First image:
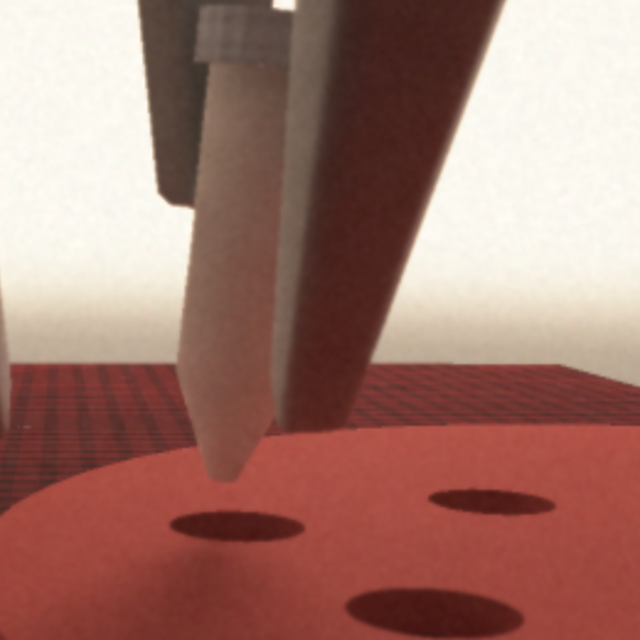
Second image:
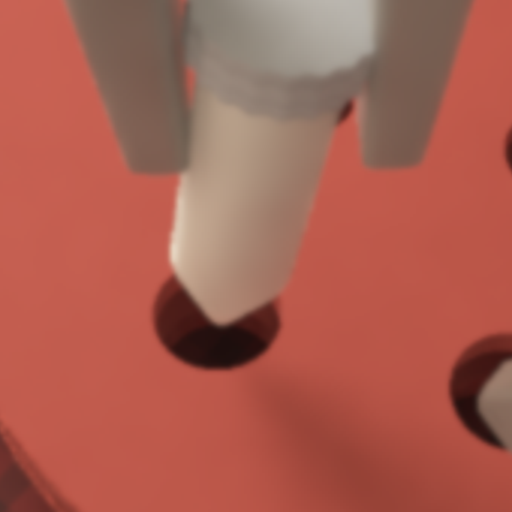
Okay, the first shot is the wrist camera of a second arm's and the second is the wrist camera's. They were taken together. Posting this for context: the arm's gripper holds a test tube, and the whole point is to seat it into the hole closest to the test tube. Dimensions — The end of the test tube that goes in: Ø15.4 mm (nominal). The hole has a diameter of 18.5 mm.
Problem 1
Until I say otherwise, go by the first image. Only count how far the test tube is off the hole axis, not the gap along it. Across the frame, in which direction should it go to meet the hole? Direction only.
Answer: right

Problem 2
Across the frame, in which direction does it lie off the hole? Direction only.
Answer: left

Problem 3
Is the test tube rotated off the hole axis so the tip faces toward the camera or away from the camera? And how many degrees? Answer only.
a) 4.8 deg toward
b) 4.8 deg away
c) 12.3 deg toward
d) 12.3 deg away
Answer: b

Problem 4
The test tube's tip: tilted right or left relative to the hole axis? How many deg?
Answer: Left, 5.5 deg

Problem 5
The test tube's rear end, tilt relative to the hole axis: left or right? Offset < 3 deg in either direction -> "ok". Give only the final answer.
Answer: Right

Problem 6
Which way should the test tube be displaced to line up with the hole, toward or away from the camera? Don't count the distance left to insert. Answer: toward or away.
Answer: away

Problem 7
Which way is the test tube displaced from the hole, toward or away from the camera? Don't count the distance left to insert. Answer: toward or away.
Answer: toward
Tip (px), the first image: (222, 478)
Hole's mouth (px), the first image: (237, 525)
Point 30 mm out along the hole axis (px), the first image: (243, 303)
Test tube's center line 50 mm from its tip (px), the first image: (271, 84)
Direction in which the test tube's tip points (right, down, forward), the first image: [-0.09, 0.95, 0.29]
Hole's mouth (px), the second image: (217, 312)
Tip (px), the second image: (221, 311)
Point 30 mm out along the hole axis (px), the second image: (211, 187)
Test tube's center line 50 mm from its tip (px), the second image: (275, 58)
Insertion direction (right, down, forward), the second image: [0.00, 0.57, 0.83]
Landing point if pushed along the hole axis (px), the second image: (222, 337)
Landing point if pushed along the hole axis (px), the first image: (220, 531)
